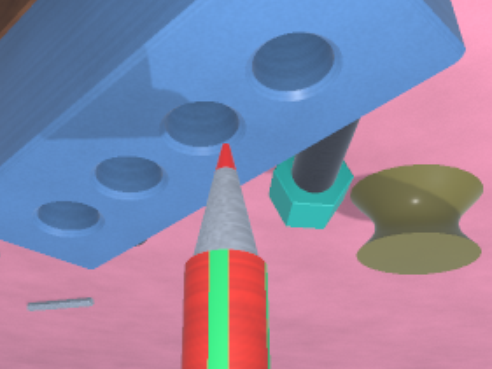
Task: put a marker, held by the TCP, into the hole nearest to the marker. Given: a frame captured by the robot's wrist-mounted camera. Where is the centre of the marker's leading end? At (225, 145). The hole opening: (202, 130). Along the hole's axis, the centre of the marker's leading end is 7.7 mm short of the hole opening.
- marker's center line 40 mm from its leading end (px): (225, 344)
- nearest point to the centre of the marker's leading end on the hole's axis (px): (204, 161)
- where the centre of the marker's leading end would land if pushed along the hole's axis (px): (223, 113)
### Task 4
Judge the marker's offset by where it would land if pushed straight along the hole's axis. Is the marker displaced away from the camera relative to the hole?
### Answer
No
